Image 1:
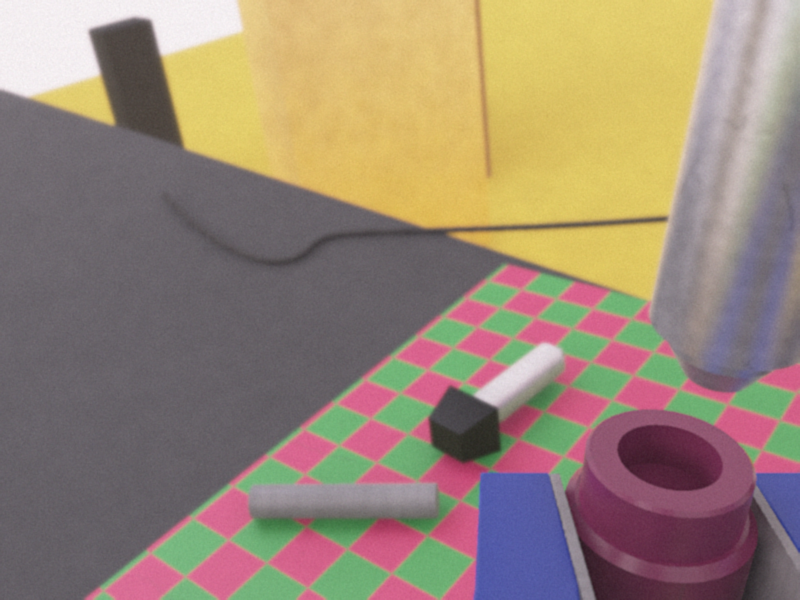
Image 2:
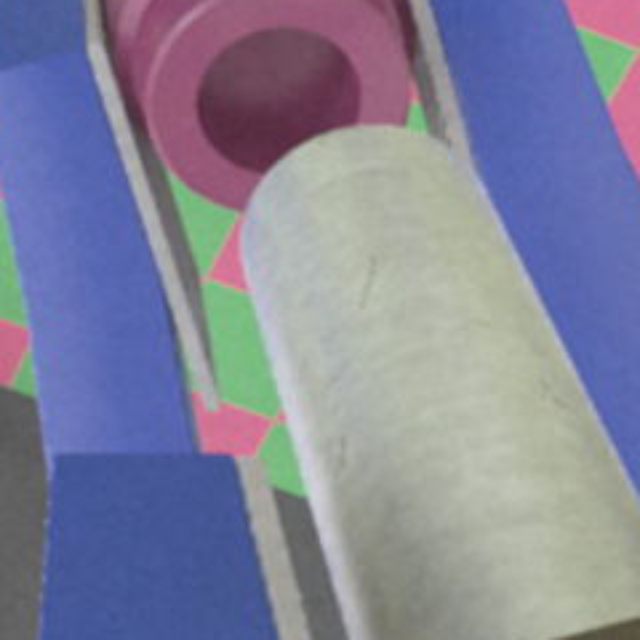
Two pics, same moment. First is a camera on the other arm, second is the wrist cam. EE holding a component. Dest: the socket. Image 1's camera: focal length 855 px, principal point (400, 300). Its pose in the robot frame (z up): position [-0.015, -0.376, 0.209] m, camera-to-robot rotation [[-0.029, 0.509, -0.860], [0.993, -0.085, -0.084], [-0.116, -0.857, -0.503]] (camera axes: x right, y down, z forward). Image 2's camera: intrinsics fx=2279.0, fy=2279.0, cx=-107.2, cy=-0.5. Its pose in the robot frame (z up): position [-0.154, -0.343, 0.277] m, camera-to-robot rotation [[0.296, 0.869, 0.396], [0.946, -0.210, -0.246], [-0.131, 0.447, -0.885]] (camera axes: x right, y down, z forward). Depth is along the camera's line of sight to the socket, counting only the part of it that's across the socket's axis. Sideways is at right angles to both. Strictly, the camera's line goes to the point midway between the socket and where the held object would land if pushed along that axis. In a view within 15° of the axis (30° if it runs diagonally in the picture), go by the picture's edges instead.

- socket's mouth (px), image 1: (669, 456)
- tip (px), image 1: (715, 373)
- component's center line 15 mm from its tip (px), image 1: (753, 231)
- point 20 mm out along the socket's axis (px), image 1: (703, 284)
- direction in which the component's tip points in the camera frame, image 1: [-0.03, 0.86, 0.51]
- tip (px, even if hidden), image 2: (347, 189)
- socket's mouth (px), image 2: (279, 101)
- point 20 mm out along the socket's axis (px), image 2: (325, 260)
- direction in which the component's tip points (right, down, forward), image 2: [-0.01, -0.41, 0.91]
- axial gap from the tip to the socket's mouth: 11.0 mm
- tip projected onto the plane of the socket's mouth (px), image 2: (320, 107)
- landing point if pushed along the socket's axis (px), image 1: (696, 463)
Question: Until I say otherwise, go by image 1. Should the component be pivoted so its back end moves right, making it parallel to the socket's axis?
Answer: no
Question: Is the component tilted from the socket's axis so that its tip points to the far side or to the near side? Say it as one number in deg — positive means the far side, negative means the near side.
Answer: 0.6
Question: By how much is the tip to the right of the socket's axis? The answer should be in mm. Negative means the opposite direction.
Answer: 2.7
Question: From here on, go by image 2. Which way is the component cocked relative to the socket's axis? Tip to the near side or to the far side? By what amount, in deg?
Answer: 1.4° to the near side
